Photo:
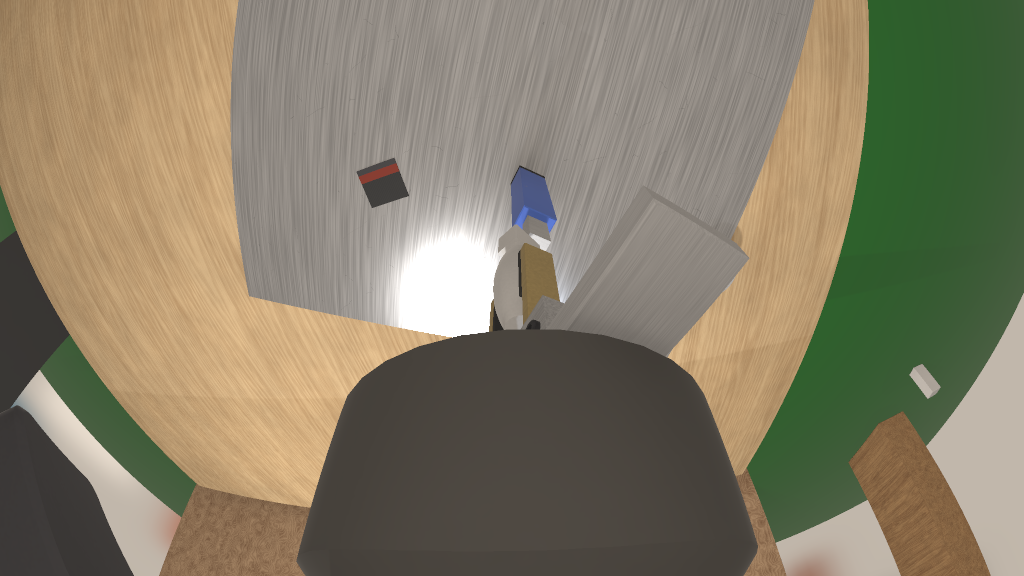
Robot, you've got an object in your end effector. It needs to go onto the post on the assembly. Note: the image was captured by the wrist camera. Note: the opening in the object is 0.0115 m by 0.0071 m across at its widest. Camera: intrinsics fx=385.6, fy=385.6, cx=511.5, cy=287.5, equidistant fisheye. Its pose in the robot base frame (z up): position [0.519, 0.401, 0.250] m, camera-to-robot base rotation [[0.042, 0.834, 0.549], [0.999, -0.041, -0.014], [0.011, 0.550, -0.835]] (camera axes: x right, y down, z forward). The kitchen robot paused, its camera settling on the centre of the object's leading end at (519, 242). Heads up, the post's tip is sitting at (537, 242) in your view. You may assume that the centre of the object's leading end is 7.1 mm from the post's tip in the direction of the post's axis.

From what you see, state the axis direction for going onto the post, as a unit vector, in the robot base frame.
[0.00, 0.00, -1.00]

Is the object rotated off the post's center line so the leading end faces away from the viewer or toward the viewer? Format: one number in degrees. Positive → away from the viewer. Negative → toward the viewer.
-2

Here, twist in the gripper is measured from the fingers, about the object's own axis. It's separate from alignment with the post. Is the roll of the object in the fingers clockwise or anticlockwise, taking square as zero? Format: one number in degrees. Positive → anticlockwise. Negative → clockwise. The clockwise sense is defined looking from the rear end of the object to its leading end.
-20

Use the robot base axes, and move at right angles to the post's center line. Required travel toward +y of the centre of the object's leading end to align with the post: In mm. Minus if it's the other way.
8.2
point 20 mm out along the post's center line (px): (540, 265)
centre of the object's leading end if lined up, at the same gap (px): (538, 250)

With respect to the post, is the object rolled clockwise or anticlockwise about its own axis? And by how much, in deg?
20° clockwise

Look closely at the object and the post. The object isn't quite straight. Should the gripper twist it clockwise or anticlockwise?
anticlockwise

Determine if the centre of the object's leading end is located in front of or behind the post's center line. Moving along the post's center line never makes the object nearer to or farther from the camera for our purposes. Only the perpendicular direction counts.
in front

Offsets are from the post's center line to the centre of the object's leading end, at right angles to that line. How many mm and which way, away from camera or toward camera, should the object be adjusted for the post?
4.7 mm away from the camera.

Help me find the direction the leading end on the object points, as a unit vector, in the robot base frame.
[-0.04, 0.01, -1.00]

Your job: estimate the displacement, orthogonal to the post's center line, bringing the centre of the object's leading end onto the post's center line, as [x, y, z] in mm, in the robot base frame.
[4.1, 8.2, 0.0]
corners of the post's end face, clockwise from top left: (530, 232), (551, 241), (544, 252), (523, 244)
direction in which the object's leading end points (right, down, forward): [0.00, -0.58, 0.81]

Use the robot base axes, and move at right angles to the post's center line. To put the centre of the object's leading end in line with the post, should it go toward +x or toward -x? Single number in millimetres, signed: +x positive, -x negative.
4.1
